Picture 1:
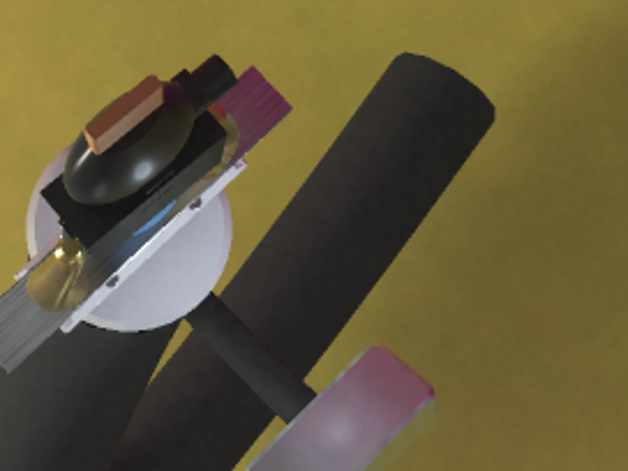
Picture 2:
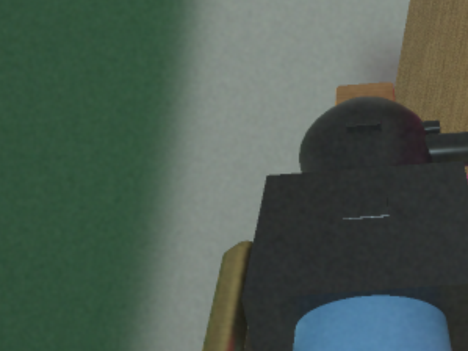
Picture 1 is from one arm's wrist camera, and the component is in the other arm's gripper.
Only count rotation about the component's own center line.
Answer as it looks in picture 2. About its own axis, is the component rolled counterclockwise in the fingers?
yes
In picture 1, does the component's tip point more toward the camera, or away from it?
toward
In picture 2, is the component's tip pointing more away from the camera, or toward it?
away
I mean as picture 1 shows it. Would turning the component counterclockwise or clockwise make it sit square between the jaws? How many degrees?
counterclockwise, 3°
